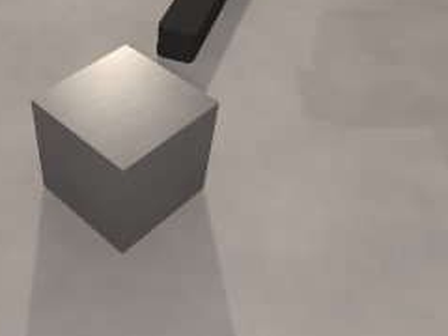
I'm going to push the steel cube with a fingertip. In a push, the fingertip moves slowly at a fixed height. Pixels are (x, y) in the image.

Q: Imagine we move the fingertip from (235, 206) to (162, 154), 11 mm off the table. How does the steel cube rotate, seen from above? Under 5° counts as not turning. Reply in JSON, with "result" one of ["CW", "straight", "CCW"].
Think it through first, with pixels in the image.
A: In the image, it goes mostly left.
The center of mass is at (124, 147). Projected to the push's height, it's at (123, 166).
The push's line passes above the center of mass.
Pushing left, above the center of mass, turns it counterclockwise.
Answer: {"result": "CCW"}
